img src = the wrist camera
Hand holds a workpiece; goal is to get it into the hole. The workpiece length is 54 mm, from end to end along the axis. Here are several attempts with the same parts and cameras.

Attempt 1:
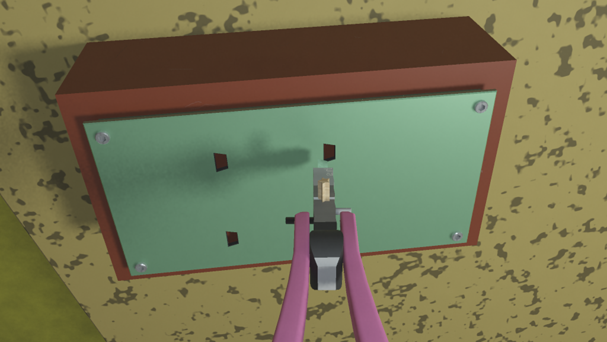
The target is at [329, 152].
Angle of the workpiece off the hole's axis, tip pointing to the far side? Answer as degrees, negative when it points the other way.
1.9

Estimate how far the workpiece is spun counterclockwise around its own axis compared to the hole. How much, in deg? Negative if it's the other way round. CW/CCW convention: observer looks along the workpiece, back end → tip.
-0.8
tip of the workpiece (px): [322, 167]

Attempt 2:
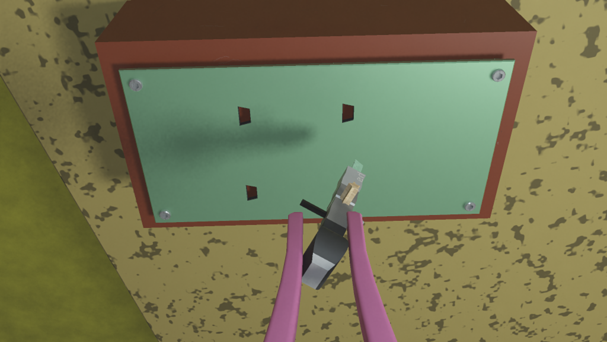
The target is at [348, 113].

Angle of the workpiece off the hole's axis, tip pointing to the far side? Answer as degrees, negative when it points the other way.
4.4

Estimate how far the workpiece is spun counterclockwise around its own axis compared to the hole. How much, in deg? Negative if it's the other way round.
-23.6

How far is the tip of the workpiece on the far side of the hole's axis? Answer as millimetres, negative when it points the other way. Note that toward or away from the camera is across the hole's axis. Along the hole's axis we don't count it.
8
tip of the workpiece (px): [355, 168]

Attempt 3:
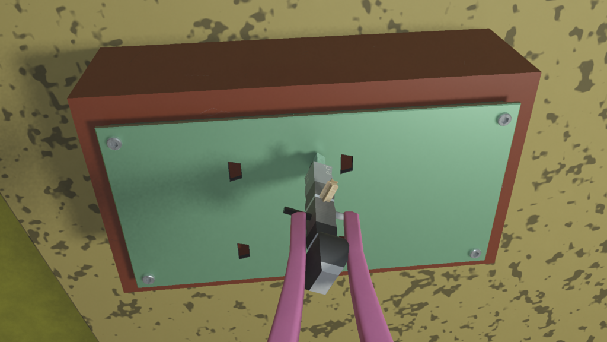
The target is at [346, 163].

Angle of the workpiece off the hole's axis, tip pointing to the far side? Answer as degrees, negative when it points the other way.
-5.0

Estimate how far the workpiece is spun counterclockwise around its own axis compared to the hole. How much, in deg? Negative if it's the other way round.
-22.6

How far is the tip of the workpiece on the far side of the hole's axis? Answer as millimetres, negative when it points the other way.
-5
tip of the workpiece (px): [317, 160]

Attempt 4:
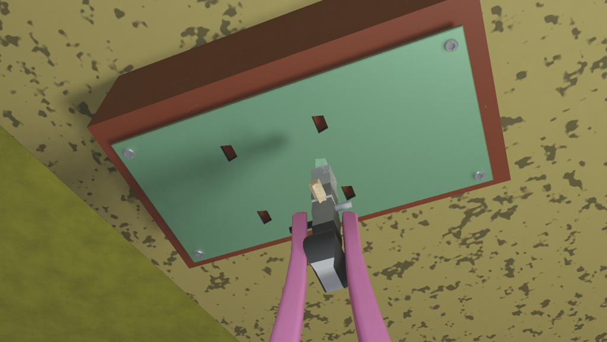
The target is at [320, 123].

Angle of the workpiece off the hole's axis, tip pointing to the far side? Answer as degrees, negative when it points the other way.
0.3

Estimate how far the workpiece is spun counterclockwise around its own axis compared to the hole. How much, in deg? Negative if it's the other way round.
0.0

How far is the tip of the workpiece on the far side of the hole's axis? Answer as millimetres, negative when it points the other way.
0
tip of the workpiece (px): [323, 165]

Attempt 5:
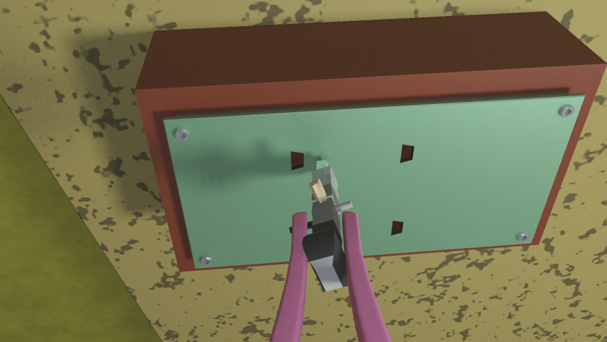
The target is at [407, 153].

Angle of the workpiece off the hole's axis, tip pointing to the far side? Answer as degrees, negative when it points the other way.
5.2

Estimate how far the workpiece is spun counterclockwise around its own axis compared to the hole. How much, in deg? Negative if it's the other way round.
19.4
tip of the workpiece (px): [324, 166]
